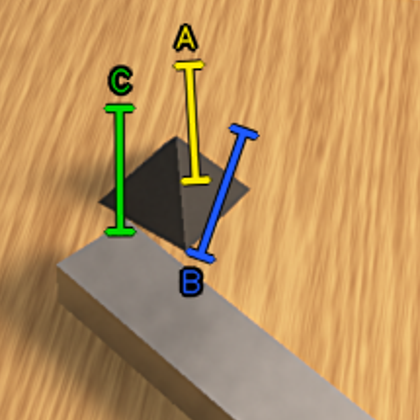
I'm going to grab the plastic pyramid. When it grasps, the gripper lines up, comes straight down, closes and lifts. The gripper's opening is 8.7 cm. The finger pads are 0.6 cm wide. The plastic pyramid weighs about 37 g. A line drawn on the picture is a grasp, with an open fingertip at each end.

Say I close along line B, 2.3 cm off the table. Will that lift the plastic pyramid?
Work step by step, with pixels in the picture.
Open fingertips: (200, 255) and (243, 131)
Way in: clear.
Between the pads: nothing. They close 0.9 cm to the side of it.
Answer: No.
